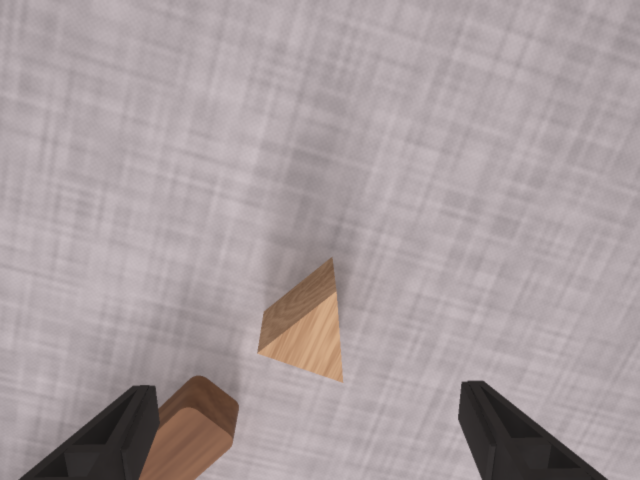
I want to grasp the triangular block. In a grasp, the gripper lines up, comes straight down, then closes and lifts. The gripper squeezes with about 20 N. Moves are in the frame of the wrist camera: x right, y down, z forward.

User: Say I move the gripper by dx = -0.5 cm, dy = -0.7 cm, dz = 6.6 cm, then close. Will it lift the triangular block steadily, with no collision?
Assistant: Yes

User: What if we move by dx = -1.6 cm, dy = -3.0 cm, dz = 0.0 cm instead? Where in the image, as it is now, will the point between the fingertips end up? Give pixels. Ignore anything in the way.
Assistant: [244, 278]

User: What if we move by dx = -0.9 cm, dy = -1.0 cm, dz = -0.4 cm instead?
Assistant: [270, 365]

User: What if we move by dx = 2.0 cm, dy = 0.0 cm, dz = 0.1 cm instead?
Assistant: [390, 401]
